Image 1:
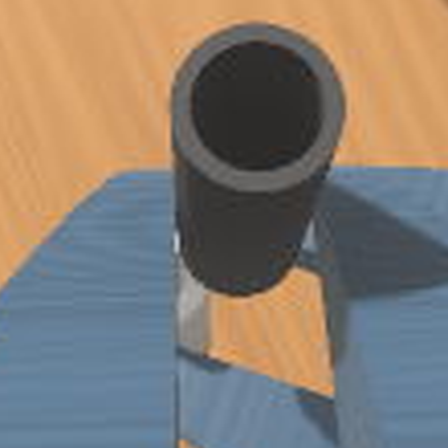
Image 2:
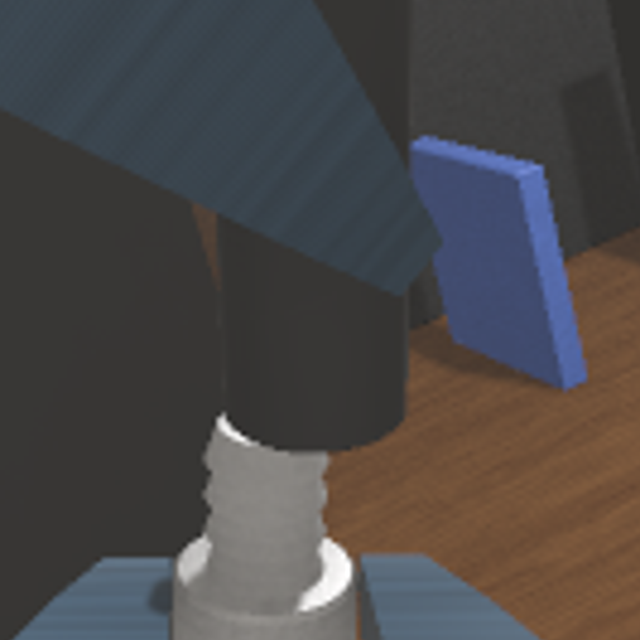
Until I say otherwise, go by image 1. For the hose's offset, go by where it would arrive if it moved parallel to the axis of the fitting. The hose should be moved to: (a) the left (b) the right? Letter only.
a

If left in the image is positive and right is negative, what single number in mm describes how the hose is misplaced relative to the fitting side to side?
-11.8 mm

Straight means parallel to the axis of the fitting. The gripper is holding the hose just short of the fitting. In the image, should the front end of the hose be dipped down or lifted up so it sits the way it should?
down

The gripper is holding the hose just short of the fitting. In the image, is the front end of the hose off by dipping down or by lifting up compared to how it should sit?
up

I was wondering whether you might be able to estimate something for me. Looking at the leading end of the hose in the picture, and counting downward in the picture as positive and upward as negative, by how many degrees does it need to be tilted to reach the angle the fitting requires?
+2°

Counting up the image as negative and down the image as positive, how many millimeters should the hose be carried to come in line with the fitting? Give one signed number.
-0.8 mm
